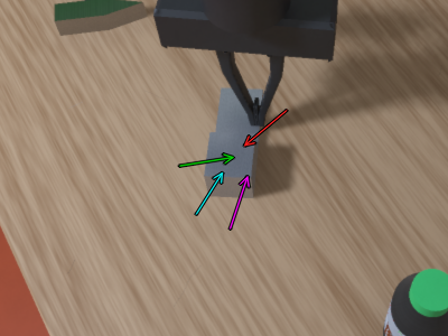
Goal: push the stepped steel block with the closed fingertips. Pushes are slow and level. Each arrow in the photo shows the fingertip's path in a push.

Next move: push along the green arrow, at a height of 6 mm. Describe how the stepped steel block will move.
It slides along with almost no turn.
